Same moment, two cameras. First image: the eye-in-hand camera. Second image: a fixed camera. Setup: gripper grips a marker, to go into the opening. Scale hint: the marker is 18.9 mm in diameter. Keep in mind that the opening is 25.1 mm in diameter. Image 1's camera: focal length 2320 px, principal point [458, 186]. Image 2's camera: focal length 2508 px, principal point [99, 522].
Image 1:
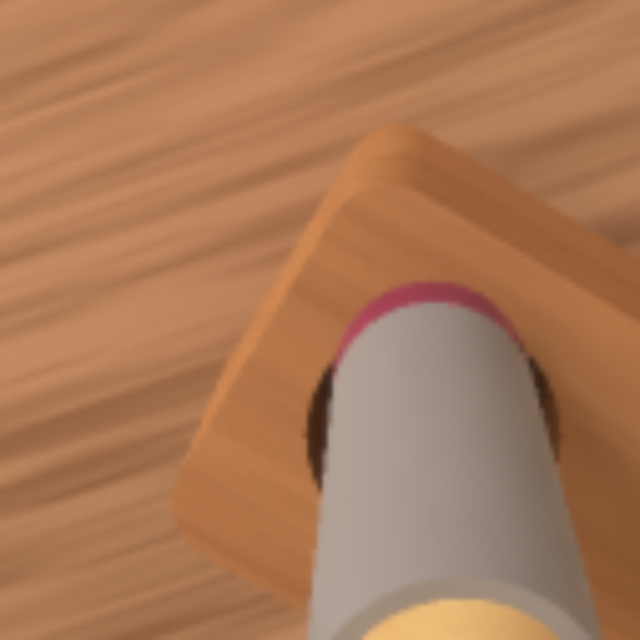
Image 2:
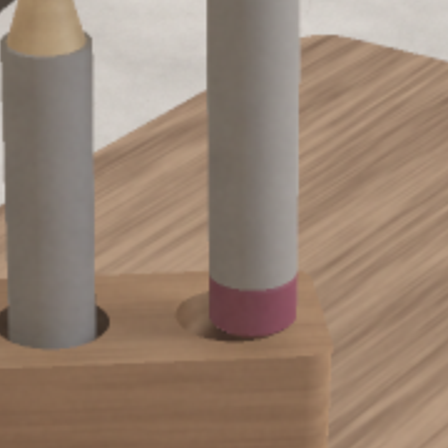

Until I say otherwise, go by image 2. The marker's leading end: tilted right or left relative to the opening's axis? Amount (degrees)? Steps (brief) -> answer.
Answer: Leading end at [252, 318]
50 mm back along its center line: [252, 102]
If it were straight, that would be at [258, 101]
The difference has a component of 5.7 px left
At about 4.88 px/mm, that's 5.7 / 4.88 = 1.2 mm
Its tail end leans asin(1.2 / 50) = 1° that way, so its leading end points right
So: 1° right

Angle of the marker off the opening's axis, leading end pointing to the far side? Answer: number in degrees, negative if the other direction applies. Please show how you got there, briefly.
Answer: If it were straight, the marker would be seen about 63° from end-on
It's seen about 62° from end-on
Its tail end leans 63 - 62 = 1° to the near side, so its leading end points to the far side
So: 1

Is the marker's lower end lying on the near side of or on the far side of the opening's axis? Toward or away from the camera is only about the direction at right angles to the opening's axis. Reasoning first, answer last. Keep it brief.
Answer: Image 2: leading end at [252, 318], opening at [233, 315]
Image 1: leading end at [431, 374], opening at [433, 436]
Let g be the gap along the axis, d the offset away from image 2's camera, and s the offset to the right in image 2
s ≈ 4.3 mm
In image 2 it looks -0.8 mm out along the axis: 0.89 g + 0.46 d = -0.8
In image 1 it looks -6.0 mm out along the axis: 0.24 g + 0.77 d - 0.59 s = -6.0
Solving: g = 1.7 mm, d = -5.0 mm
So: Near side

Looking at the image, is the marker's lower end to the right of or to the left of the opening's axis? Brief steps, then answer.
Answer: Leading end at [252, 318], opening at [233, 315]
Gap along the axis ≈ 1.8 mm
Pushed straight in, it lands at [252, 326]
Its miss has a component of 19.8 px right
Scale that way ≈ 4.62 px/mm
Offset = 19.8 / 4.62 = 4.3 mm
So: Right
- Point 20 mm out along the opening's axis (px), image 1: [432, 490]
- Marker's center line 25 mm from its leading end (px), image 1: [436, 439]
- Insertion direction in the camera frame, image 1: [-0.01, -0.14, 0.99]
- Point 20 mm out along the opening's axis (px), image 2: [234, 231]
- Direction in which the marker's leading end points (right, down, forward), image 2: [0.03, 0.85, 0.53]
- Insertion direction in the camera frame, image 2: [0.01, 0.85, 0.53]
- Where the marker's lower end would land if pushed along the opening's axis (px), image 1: [431, 370]
